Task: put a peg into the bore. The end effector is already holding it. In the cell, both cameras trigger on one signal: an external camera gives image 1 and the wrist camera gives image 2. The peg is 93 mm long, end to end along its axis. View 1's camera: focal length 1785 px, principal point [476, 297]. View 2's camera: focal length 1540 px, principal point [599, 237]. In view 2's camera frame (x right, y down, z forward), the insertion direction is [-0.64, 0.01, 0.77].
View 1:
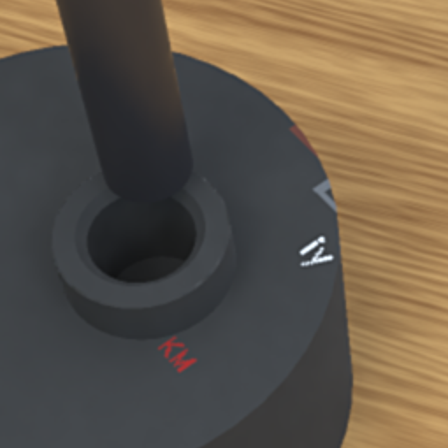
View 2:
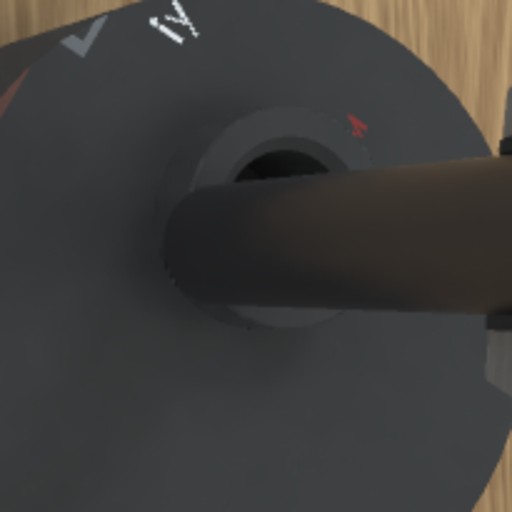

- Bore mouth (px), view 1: [140, 231]
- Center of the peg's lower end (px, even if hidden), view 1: [149, 172]
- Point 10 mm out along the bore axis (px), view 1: [131, 199]
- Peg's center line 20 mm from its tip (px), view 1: [133, 103]
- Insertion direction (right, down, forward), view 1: [-0.01, 0.53, 0.85]
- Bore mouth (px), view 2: [293, 217]
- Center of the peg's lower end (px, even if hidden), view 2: [214, 244]
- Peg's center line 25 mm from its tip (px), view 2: [303, 241]
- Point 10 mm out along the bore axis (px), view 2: [329, 216]
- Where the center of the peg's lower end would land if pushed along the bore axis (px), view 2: [213, 244]
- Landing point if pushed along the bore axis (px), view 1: [149, 173]
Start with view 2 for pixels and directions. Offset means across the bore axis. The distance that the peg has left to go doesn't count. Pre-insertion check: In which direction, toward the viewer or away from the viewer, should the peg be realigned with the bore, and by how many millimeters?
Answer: Away from the viewer, 12.4 mm
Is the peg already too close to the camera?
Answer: Yes
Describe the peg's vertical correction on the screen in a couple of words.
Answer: Move it up
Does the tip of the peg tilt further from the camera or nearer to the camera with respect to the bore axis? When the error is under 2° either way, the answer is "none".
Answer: none
